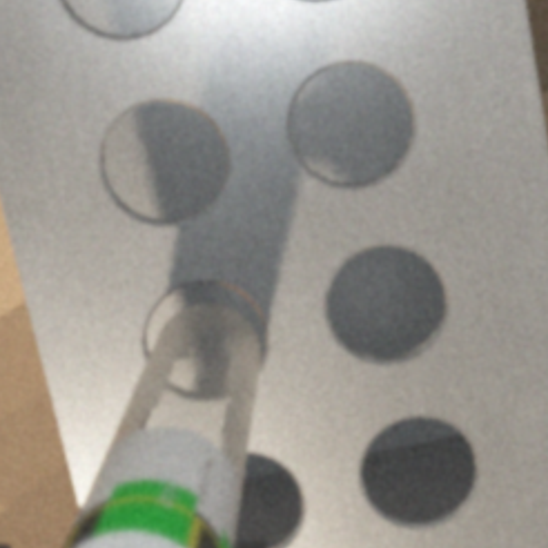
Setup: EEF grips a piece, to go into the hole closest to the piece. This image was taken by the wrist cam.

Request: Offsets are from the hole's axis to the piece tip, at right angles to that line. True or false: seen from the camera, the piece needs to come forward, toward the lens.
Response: True
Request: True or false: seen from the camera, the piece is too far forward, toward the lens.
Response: False
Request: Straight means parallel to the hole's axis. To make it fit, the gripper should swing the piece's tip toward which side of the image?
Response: Left
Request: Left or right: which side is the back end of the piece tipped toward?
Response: Left
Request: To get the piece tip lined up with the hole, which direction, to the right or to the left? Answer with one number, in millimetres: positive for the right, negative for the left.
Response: -0.5
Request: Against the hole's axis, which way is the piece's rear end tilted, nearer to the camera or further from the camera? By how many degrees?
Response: nearer, 3°
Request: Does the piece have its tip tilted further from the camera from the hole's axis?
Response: yes
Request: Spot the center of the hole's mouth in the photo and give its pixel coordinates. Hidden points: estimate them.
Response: (206, 341)
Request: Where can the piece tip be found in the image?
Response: (208, 353)
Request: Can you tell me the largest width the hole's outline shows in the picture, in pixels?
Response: 119 px
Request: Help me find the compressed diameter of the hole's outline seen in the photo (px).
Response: 112 px
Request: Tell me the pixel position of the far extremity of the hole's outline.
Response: (198, 397)
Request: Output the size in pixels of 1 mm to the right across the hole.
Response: 7.9
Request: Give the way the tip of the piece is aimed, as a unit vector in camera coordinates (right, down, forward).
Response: [-0.03, -0.19, 0.98]
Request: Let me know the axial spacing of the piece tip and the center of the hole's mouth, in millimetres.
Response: 2.0 mm
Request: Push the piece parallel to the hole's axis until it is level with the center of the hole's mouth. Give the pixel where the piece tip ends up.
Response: (209, 348)
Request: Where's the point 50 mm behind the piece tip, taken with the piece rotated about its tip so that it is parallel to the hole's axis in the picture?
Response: (187, 522)
